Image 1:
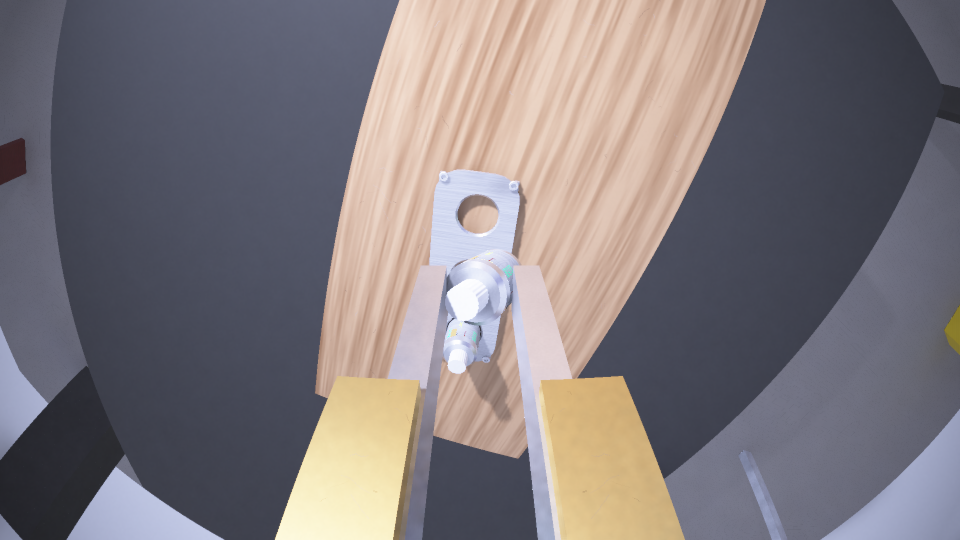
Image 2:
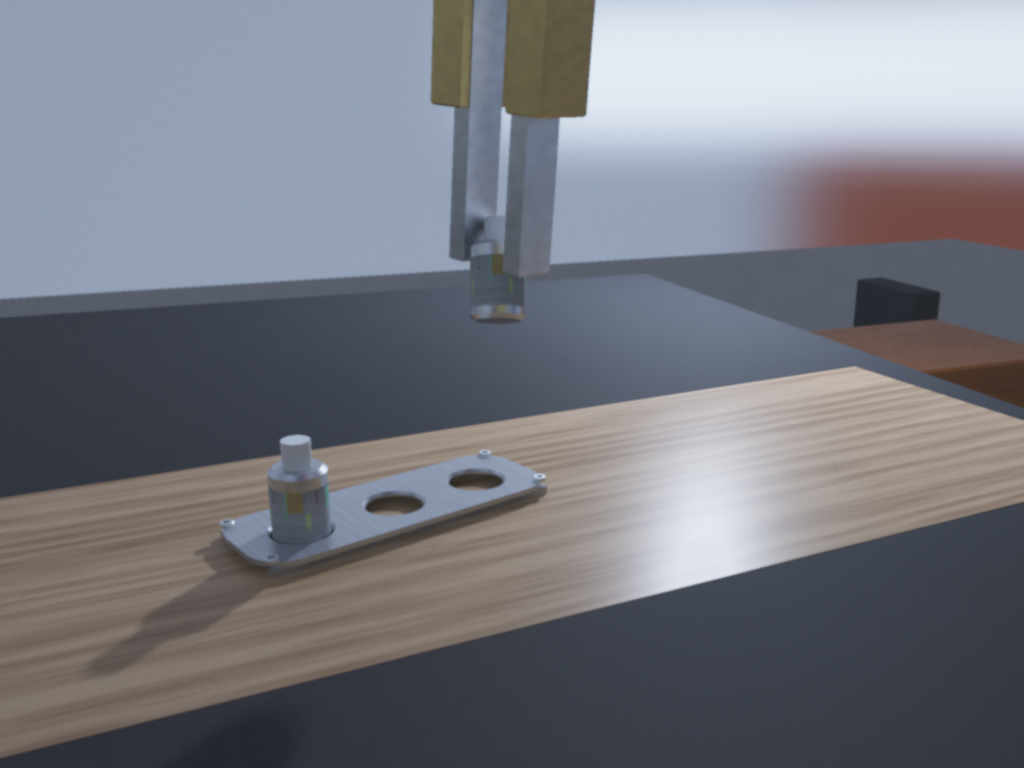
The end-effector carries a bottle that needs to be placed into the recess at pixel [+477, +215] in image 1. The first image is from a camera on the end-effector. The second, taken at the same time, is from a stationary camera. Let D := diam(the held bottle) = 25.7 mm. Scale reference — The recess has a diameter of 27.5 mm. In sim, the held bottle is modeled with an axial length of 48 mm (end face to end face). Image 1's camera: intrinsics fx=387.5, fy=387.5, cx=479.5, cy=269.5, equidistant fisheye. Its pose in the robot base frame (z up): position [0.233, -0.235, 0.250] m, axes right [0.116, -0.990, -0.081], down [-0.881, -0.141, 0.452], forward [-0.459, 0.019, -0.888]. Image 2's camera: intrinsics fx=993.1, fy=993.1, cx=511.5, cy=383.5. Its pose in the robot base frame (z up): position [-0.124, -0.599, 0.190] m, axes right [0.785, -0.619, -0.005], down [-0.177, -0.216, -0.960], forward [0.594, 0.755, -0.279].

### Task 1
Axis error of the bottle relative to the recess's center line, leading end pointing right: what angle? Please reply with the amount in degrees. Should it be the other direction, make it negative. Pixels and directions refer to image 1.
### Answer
16
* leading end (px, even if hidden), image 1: [498, 275]
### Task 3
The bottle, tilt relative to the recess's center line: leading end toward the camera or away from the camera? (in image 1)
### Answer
away
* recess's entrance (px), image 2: [476, 479]
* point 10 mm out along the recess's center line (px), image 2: [475, 460]
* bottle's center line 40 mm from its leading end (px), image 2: [497, 235]
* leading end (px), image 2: [497, 320]
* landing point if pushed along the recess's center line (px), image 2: [499, 488]
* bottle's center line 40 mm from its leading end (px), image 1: [469, 298]
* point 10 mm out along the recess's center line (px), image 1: [476, 220]
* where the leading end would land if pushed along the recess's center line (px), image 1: [503, 217]
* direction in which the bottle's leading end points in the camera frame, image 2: [0.00, 1.00, -0.07]
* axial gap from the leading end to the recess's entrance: 0.083 m
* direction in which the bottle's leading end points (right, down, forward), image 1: [0.32, -0.19, 0.93]
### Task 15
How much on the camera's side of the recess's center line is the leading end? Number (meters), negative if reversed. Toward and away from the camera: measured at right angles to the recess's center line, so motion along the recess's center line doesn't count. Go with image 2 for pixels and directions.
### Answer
0.013
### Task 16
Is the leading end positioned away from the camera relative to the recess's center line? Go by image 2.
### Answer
no
